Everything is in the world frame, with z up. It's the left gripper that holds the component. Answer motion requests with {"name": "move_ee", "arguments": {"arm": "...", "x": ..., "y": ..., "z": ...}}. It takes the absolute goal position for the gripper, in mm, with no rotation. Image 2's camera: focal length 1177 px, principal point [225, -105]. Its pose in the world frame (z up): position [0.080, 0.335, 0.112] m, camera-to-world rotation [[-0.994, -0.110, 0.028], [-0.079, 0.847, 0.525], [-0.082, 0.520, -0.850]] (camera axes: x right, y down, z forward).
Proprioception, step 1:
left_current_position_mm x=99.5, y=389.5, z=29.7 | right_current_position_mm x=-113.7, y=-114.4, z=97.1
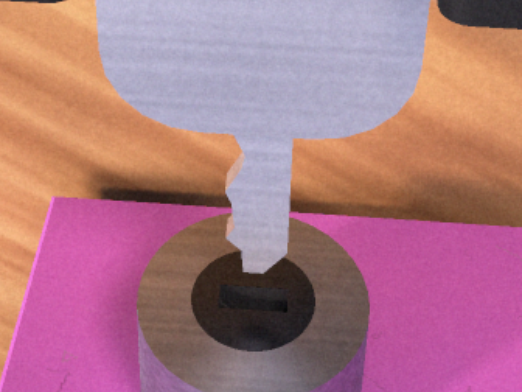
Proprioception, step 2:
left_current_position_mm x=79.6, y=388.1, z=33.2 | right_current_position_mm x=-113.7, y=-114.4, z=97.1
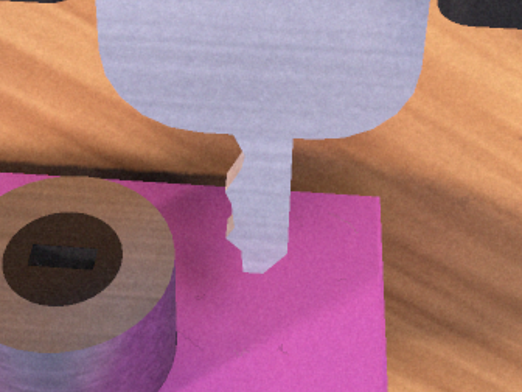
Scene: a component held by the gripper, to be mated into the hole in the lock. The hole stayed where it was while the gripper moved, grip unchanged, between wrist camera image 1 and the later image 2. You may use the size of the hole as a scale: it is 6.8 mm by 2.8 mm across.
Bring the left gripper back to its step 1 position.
{"name": "move_ee", "arguments": {"arm": "left", "x": 99.5, "y": 389.5, "z": 29.7}}
